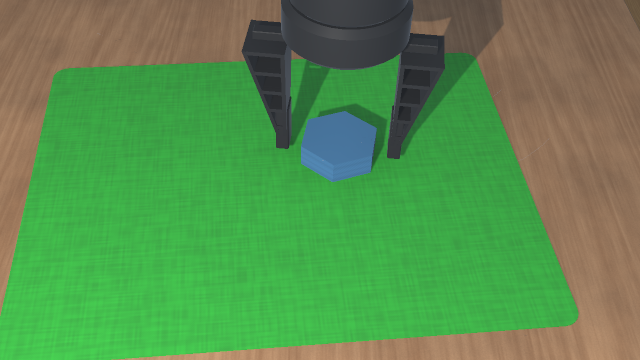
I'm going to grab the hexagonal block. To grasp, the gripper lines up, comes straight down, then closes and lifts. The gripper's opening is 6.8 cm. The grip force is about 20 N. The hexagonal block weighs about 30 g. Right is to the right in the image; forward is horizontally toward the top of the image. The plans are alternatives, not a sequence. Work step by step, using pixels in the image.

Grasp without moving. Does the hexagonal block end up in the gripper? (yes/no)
Open fingertips: [290, 141] and [387, 150]
Their height above the table: 0.6 cm
Way in: clear.
The fingers overlap it by 1.0 cm from their tips.
Width at the pads: 4.8 cm
Once gripped, the pads press on it head-on.
Weight: about 30 g
Center of mass: [338, 145], 0.2 cm horizontally from the middle of where it's gripped
The pads can hold that.
Answer: yes

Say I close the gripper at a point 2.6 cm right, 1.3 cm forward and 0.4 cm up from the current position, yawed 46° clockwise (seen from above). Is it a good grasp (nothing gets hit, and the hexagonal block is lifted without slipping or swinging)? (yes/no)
Open fingertips: [344, 104] and [407, 156]
Their height above the table: 1.0 cm
Way in: clear.
The fingers overlap it by 0.6 cm from their tips.
They only catch its edge, so the first finger pushes it aside.
Answer: no
